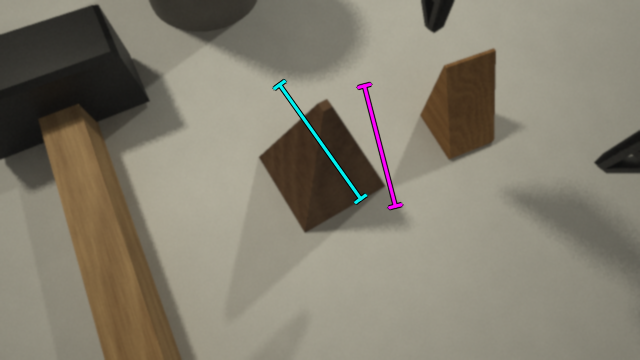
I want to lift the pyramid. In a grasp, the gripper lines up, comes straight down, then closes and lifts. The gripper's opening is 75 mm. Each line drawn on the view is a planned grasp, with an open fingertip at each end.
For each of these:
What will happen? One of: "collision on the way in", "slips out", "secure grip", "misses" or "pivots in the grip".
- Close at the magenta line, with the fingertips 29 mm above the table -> misses
